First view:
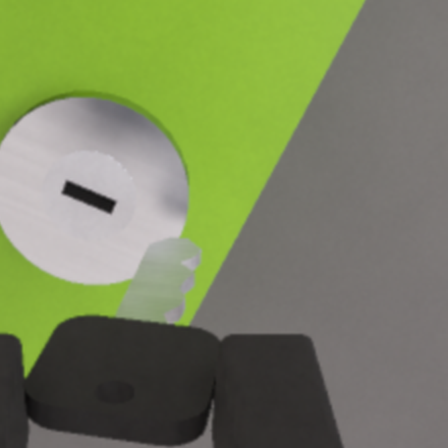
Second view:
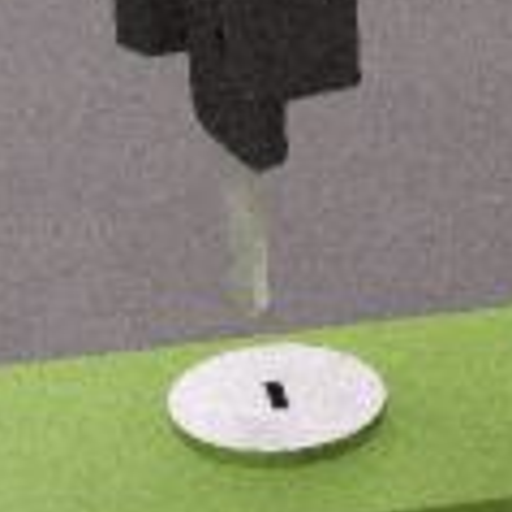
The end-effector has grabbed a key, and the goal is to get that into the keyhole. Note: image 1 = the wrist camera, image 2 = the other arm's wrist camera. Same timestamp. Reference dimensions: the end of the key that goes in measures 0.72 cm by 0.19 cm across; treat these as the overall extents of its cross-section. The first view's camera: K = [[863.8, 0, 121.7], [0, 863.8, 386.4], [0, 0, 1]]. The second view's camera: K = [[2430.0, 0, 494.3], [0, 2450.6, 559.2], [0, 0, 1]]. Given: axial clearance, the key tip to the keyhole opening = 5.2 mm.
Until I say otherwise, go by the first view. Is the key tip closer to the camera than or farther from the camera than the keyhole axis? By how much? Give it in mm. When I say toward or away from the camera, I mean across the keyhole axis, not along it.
1.4 mm farther
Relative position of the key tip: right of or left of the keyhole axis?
Right
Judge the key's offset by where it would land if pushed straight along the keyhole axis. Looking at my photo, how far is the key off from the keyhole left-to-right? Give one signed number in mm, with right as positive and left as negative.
+13.4 mm
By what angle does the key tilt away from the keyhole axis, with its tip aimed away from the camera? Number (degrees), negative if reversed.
+2
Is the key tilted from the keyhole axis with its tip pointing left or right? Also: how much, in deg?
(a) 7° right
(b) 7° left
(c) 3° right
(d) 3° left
a
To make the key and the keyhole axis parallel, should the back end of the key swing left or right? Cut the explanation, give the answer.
Right
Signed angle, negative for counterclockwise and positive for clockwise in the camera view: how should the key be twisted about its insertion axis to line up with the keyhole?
22°
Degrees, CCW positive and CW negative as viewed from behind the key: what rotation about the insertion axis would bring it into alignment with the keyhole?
-22°
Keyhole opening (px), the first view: (89, 197)
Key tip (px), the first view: (179, 244)
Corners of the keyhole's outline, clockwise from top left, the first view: (66, 179), (117, 200), (111, 214), (60, 193)
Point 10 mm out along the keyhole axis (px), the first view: (78, 229)
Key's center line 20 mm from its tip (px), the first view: (151, 313)
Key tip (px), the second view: (248, 313)
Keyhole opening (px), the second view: (277, 395)
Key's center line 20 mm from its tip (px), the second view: (241, 178)
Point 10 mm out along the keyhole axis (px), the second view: (272, 325)
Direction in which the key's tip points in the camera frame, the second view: [-0.02, 0.77, 0.64]
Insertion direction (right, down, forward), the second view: [0.01, 0.84, 0.54]
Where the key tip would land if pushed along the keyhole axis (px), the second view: (251, 348)
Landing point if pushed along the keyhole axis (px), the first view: (181, 227)
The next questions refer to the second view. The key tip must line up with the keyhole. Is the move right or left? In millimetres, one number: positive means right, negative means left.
+3.0
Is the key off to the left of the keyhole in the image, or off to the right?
It's off to the left.
